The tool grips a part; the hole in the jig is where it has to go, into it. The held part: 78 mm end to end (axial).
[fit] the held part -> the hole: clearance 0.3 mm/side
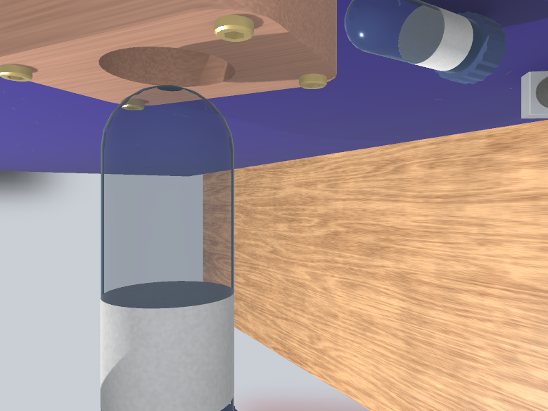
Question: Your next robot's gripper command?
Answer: It's lined up and straight, so slide it straight in.
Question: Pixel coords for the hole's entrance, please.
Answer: [169, 69]
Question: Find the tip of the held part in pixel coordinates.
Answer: [169, 88]
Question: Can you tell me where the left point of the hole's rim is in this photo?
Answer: [99, 64]
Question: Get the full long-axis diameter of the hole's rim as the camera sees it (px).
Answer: 137
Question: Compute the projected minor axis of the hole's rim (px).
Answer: 39
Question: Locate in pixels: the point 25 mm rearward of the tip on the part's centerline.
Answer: [169, 221]
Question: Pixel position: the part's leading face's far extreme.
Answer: [169, 91]
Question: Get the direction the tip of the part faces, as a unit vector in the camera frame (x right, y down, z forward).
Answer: [0.00, -1.00, 0.00]
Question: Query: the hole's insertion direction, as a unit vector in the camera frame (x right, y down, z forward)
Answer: [0.00, -1.00, 0.00]
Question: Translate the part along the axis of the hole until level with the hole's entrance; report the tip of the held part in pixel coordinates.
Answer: [169, 69]
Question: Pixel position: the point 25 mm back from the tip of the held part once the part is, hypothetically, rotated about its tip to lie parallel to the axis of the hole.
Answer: [169, 221]
